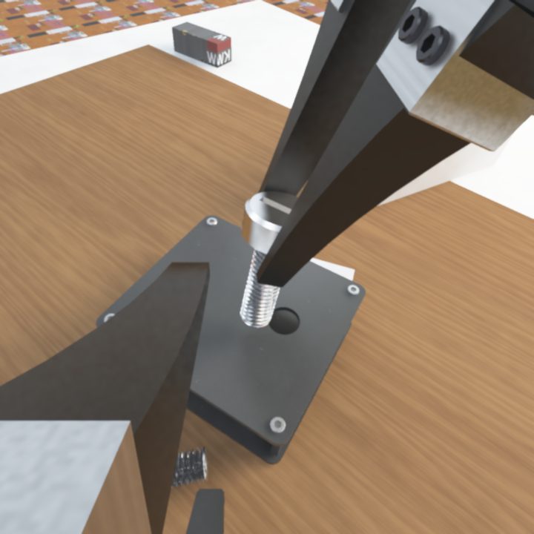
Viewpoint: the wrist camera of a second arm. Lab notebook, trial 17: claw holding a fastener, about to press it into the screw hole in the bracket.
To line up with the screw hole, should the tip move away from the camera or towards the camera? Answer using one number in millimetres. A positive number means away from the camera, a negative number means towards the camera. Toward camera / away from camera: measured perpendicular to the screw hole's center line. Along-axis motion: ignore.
7.0

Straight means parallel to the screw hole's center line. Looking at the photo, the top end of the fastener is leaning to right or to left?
right

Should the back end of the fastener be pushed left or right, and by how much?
Left, 6°

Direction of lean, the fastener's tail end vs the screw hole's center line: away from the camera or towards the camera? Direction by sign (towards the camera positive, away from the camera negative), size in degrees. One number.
-12

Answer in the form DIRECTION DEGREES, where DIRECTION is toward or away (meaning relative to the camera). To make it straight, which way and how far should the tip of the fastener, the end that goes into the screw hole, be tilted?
away 12

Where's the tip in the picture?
(255, 316)

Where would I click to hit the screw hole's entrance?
(284, 320)

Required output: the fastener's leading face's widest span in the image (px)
30

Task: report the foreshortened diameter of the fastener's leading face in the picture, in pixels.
22

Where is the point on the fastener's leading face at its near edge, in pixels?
(253, 328)

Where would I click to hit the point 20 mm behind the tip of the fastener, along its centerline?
(265, 278)

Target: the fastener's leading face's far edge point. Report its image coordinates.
(256, 306)

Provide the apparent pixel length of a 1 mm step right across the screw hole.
2.4

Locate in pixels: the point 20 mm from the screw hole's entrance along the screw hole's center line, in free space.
(289, 292)

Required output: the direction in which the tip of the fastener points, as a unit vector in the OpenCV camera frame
[-0.19, 0.76, 0.62]

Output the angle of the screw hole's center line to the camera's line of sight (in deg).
32

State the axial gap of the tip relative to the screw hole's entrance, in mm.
11.1

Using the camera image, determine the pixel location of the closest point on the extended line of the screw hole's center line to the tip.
(286, 305)

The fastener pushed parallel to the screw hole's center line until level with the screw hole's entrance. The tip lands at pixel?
(254, 331)
